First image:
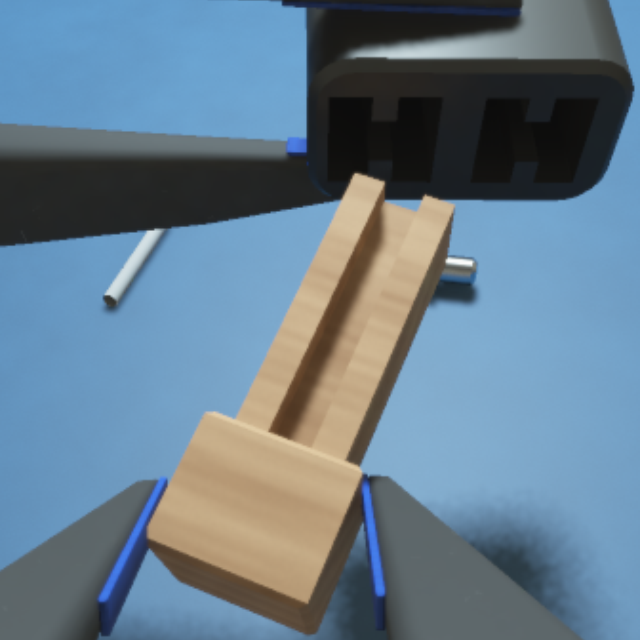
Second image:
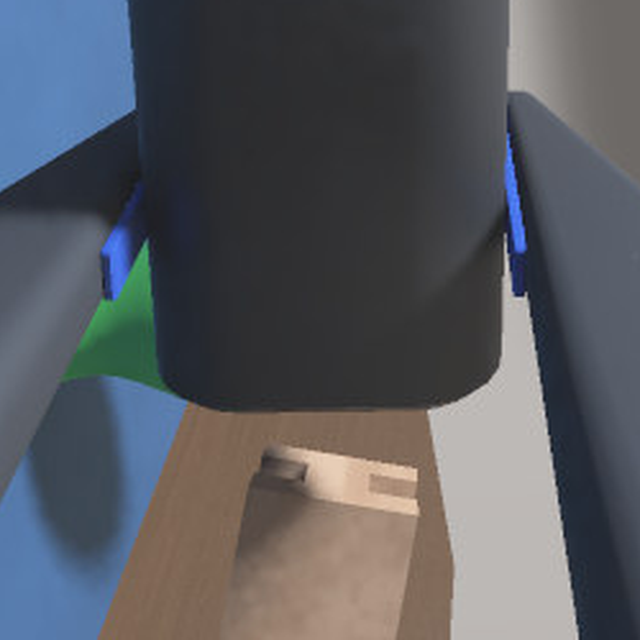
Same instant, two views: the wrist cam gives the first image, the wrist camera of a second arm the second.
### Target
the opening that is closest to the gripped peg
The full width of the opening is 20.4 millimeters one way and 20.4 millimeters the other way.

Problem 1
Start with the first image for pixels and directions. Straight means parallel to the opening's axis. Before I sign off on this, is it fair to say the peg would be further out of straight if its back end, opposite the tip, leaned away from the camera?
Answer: Yes
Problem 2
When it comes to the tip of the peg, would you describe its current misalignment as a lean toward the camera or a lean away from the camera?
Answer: Toward
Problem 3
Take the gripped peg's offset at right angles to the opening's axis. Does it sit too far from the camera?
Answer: Yes.
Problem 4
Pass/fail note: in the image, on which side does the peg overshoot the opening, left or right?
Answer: Right
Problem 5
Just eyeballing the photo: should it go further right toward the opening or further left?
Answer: It should go further left.
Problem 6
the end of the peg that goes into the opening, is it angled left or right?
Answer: right
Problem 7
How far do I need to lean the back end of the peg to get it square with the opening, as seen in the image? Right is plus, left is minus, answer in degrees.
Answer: 25°
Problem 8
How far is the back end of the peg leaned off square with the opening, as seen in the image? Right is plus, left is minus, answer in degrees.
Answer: -25°
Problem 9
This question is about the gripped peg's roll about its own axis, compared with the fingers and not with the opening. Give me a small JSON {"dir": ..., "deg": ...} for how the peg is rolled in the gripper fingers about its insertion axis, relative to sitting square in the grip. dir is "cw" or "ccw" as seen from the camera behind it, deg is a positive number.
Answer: {"dir": "ccw", "deg": 2}
